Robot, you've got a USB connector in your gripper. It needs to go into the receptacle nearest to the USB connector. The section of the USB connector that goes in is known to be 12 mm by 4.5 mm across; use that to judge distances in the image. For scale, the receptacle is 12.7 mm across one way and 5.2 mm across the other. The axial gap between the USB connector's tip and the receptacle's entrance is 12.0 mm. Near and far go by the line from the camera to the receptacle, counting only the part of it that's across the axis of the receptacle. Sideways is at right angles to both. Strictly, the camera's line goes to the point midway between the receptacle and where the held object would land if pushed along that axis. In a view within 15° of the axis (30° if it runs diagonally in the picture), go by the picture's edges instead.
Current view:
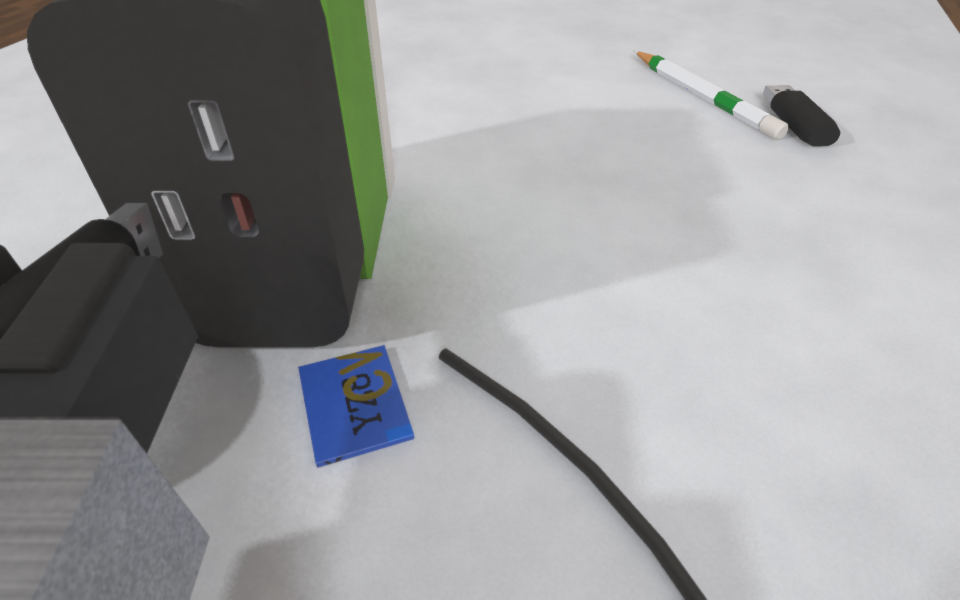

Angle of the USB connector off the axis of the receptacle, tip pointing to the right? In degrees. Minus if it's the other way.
8
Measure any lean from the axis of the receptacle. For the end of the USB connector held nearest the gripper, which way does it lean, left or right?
left
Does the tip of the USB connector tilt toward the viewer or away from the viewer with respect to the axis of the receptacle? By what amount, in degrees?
away, 9°
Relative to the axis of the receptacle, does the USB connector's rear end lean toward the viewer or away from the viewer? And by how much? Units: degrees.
toward, 9°
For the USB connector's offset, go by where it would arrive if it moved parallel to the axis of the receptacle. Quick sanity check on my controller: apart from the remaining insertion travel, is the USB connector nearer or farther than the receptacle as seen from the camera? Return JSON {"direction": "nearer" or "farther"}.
{"direction": "nearer"}
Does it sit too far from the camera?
No.
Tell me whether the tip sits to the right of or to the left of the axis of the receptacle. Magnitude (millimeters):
left, 3.2 mm
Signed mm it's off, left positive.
3.2 mm
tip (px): [145, 229]
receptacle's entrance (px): [173, 215]
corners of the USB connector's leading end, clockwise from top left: [125, 202], [147, 202], [163, 254], [143, 254]
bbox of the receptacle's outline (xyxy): [152, 192, 194, 237]
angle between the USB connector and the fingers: 14°
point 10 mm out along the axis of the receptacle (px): [156, 242]
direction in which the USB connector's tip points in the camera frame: [0.00, -0.52, 0.85]
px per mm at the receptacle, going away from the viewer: 3.2
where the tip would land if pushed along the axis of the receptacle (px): [167, 197]
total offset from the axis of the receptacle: 5.0 mm
